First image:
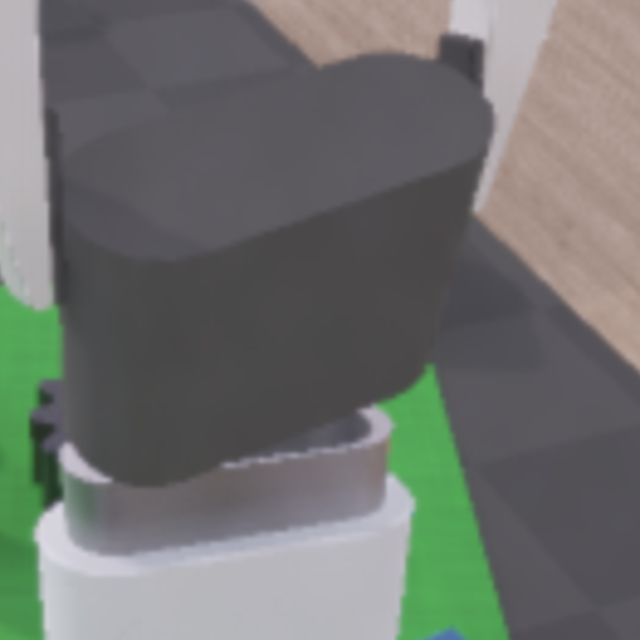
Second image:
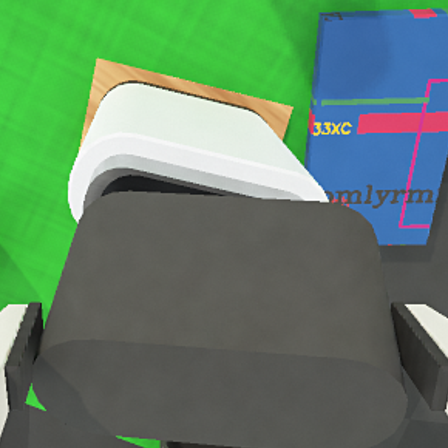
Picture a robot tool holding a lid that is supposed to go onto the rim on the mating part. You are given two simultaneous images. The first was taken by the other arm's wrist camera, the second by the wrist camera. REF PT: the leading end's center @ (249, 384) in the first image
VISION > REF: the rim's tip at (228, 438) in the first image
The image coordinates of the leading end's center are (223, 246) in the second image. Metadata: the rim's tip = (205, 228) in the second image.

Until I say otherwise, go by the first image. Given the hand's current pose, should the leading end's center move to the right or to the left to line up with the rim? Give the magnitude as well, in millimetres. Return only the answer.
2.5 mm left
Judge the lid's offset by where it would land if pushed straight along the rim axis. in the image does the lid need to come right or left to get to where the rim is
left
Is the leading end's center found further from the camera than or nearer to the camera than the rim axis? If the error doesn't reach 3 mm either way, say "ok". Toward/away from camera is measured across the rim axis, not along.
ok
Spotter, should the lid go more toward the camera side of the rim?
Yes
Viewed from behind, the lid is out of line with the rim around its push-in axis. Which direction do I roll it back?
Clockwise
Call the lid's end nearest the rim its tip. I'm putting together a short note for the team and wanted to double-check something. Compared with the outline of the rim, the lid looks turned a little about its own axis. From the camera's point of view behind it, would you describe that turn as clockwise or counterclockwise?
Counterclockwise
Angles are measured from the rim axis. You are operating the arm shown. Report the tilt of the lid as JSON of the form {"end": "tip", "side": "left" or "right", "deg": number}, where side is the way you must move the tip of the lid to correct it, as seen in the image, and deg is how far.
{"end": "tip", "side": "right", "deg": 4}
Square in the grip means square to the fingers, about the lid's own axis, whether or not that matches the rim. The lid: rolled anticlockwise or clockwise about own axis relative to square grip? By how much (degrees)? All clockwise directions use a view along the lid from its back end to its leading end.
1° anticlockwise
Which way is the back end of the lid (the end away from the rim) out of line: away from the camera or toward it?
Toward it
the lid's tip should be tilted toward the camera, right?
yes
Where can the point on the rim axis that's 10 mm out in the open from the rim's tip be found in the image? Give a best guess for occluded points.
(229, 359)
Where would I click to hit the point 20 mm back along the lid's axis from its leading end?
(268, 243)
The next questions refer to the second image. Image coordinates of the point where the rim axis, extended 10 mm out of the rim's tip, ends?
(209, 249)
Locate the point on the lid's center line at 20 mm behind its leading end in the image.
(217, 337)
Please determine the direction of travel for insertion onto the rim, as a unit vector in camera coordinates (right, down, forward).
[0.00, -0.42, 0.91]
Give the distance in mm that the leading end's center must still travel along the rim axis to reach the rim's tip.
6.7 mm
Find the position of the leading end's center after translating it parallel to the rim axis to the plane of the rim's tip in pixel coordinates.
(219, 232)
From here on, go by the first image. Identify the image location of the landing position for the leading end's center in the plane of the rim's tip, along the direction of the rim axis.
(248, 436)
